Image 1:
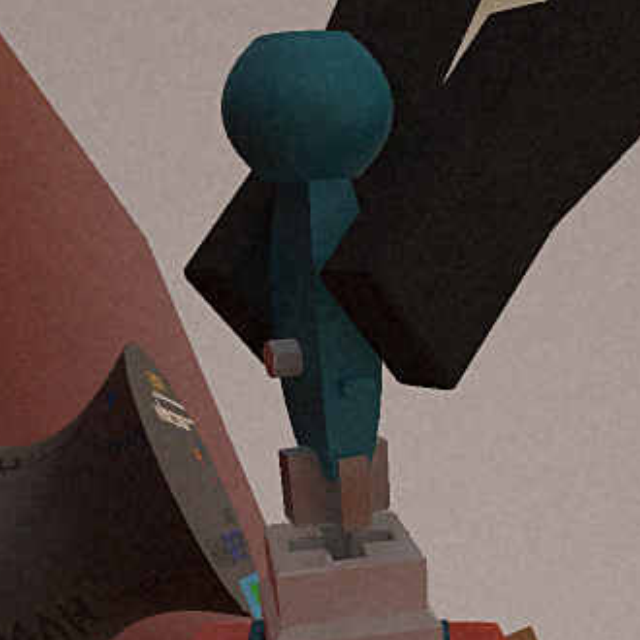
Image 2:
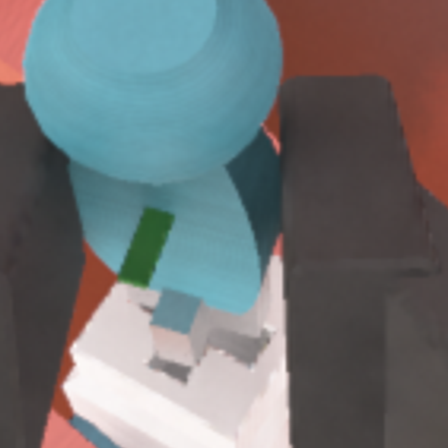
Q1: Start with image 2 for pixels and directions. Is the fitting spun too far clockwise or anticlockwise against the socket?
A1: anticlockwise
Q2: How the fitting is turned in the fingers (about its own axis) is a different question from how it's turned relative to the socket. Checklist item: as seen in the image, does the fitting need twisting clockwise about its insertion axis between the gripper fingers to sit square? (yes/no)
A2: No
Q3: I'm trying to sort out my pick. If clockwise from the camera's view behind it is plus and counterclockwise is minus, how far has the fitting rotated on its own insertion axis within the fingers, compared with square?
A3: 19°
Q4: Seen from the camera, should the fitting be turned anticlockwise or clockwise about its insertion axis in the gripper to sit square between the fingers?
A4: Anticlockwise
